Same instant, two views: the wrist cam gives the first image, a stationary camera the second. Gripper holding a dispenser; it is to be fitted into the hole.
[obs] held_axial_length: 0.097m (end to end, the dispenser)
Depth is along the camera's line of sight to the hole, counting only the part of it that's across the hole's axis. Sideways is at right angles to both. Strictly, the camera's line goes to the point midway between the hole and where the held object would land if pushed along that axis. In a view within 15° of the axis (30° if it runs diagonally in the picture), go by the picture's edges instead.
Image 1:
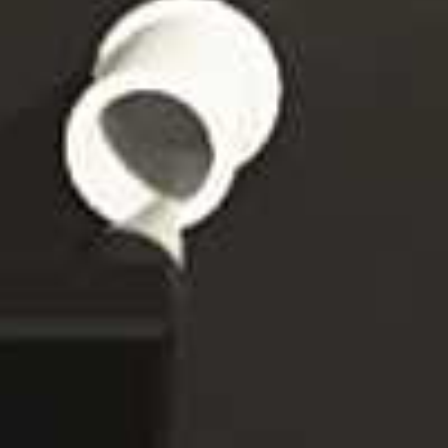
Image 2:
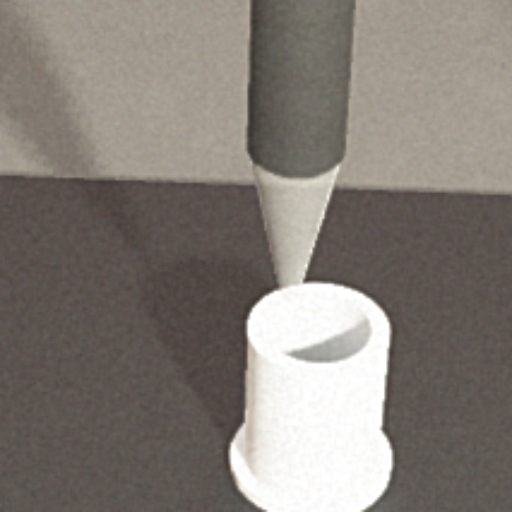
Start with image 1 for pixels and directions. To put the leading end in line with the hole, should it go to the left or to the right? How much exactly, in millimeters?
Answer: Left, 4.7 mm
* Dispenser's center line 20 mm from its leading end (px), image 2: (294, 175)
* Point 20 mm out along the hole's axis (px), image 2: (325, 213)
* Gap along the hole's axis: 7.7 mm
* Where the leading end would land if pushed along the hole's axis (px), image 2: (287, 338)
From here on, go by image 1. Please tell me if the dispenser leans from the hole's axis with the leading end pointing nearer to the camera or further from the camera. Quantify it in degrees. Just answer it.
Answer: 0°
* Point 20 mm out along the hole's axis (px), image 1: (115, 210)
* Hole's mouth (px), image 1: (150, 151)
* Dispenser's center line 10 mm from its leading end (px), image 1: (150, 237)
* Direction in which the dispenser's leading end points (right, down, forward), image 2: [-0.03, 0.69, 0.72]
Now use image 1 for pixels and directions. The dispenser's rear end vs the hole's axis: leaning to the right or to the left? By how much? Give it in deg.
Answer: 0°
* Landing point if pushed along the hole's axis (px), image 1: (178, 182)
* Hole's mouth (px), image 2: (318, 328)
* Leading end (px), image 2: (289, 295)
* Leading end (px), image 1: (166, 205)
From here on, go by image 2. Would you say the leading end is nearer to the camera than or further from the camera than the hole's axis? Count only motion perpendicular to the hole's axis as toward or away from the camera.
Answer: Nearer
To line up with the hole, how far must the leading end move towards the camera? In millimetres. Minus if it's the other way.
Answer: -2.4
